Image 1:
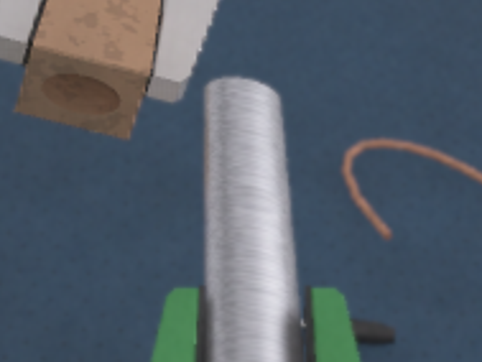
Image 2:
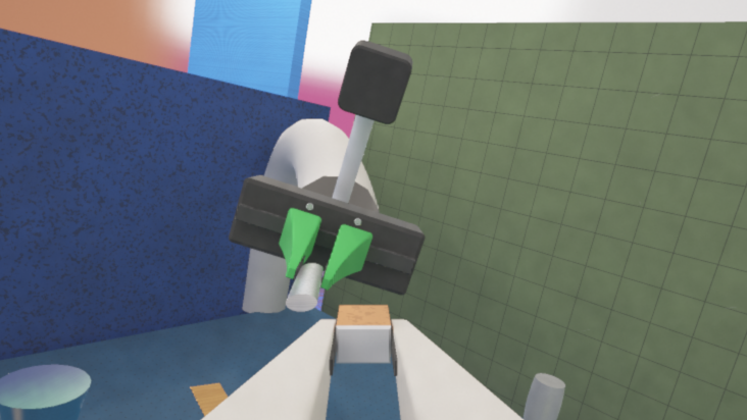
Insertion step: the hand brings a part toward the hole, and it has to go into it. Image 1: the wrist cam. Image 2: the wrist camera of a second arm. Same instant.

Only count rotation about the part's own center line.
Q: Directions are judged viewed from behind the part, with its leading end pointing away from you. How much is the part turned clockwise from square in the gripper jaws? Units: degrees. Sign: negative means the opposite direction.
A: 20

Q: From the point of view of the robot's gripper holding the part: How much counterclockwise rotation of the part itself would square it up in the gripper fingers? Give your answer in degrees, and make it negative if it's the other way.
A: 20

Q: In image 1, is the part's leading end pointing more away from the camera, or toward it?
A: Away

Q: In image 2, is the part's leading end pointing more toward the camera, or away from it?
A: Toward

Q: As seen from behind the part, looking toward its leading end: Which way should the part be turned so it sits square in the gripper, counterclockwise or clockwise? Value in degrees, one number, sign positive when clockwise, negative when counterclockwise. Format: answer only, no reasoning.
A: -20

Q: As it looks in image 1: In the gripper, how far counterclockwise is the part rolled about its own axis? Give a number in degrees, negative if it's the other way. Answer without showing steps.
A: -20
